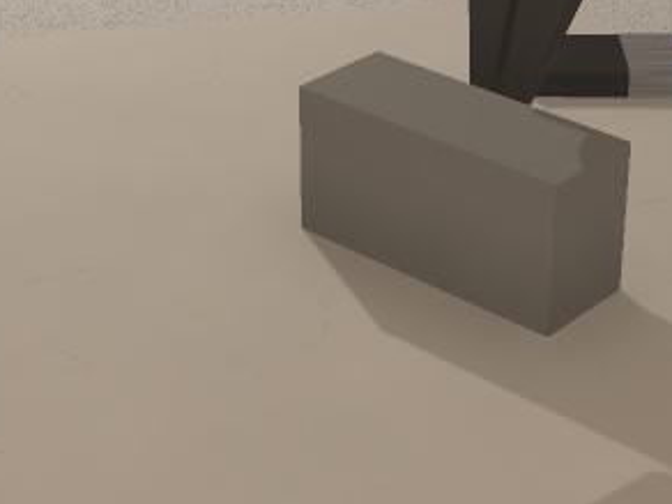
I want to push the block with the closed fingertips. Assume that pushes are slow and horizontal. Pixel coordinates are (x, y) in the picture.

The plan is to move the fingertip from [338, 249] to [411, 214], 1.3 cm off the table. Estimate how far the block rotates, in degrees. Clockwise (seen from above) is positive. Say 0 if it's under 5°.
18
